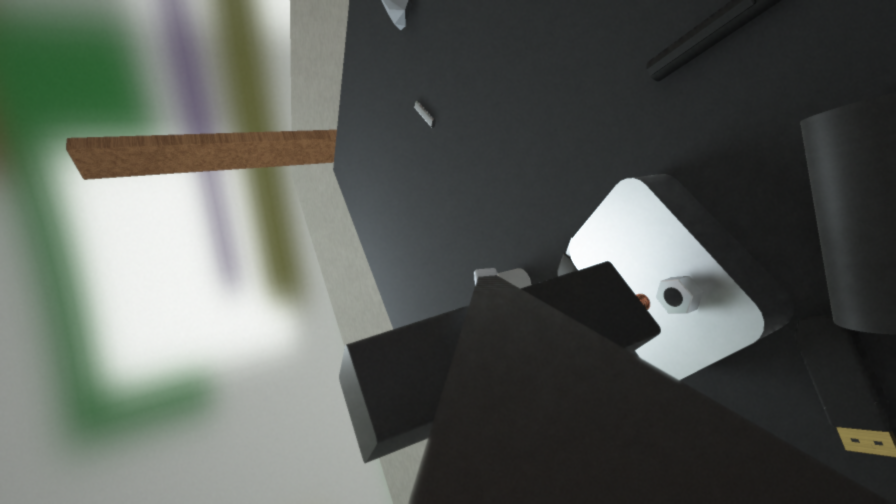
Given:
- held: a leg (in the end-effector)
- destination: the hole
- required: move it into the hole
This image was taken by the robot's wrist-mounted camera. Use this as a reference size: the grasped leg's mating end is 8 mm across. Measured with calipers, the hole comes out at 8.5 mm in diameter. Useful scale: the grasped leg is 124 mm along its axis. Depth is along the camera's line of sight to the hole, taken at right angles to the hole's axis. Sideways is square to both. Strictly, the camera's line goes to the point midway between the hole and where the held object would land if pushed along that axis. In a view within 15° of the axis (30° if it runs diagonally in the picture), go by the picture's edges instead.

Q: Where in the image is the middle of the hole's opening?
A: (672, 297)
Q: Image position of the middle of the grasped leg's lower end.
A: (642, 302)
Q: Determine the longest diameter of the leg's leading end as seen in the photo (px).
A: 19
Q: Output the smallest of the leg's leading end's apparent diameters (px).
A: 15
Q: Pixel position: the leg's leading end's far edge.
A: (635, 304)
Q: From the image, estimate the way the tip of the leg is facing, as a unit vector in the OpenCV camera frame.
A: [0.87, -0.17, 0.46]
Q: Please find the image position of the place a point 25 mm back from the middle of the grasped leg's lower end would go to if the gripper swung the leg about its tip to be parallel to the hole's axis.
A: (601, 316)
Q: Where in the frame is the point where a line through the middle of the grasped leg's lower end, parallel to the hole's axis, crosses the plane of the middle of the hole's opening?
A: (658, 296)
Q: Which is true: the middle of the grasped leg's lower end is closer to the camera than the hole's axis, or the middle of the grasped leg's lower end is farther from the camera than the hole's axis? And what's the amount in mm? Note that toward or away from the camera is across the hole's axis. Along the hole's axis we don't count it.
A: 5.9 mm farther
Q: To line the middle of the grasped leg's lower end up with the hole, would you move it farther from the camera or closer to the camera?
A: closer
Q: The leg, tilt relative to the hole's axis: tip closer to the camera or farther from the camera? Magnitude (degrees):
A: 0°
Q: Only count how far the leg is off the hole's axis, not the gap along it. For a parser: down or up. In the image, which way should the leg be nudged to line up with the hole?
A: down
